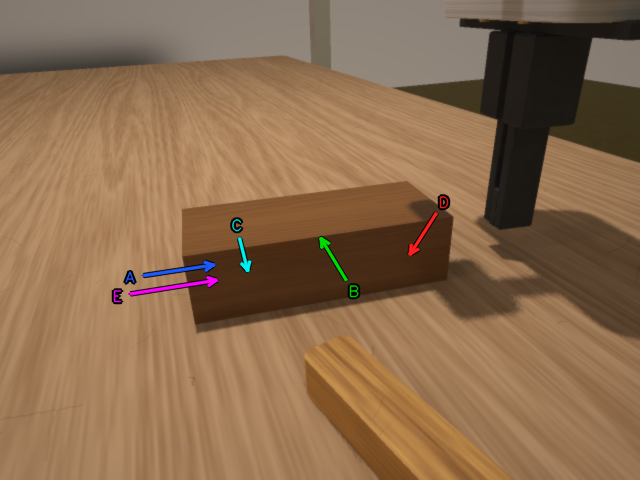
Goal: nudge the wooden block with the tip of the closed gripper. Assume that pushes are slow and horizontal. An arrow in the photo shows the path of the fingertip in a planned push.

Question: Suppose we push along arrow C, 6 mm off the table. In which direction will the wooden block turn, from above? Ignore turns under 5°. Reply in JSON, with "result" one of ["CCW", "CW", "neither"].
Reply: {"result": "CCW"}
